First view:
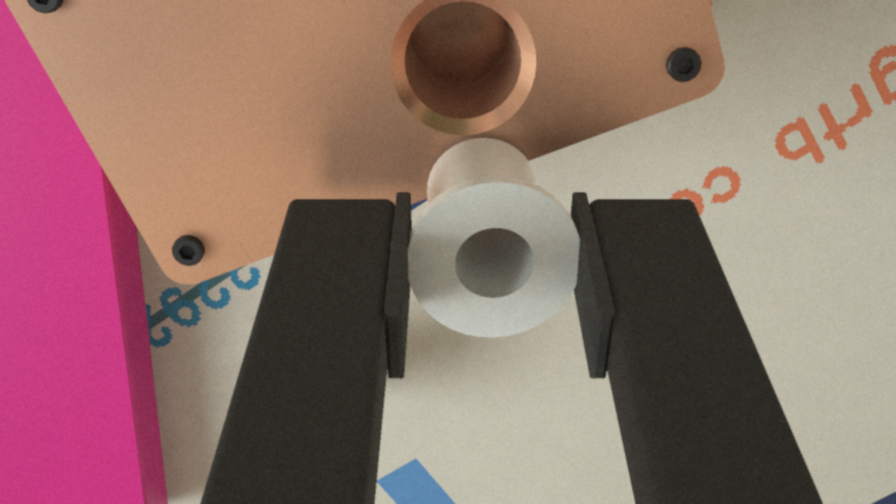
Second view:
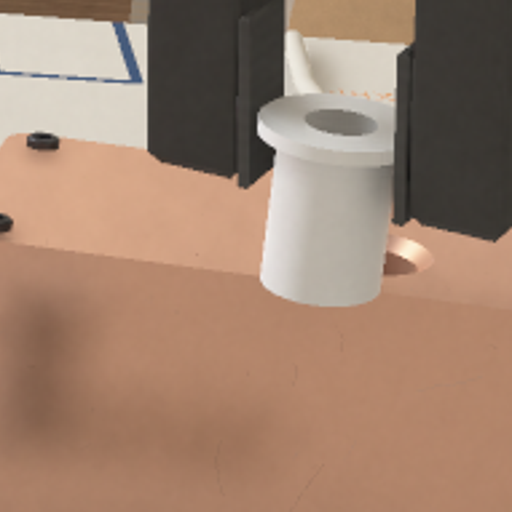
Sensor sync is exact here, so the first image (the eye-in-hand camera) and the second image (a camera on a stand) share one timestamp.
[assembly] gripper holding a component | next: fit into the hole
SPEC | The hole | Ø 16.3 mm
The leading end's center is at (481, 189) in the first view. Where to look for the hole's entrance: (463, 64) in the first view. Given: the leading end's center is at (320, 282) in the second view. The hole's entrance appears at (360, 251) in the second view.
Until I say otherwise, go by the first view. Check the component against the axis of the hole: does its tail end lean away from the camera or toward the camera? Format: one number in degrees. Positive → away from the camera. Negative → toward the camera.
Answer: 4

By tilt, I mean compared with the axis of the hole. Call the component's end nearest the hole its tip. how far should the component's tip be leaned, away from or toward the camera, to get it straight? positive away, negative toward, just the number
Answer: +4°

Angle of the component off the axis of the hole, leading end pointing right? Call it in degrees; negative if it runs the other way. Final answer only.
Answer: -1

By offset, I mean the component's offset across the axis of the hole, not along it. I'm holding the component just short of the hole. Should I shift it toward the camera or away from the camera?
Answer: I should shift it toward the camera.

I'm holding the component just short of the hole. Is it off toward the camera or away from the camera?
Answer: It's off away from the camera.
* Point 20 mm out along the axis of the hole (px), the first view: (467, 99)
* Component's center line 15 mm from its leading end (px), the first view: (489, 235)
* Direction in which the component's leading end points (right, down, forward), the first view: [-0.04, -0.47, 0.88]
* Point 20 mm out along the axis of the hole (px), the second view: (379, 111)
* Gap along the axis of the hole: 0.7 mm
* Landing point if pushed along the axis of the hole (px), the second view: (319, 287)
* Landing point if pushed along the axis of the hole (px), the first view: (481, 188)
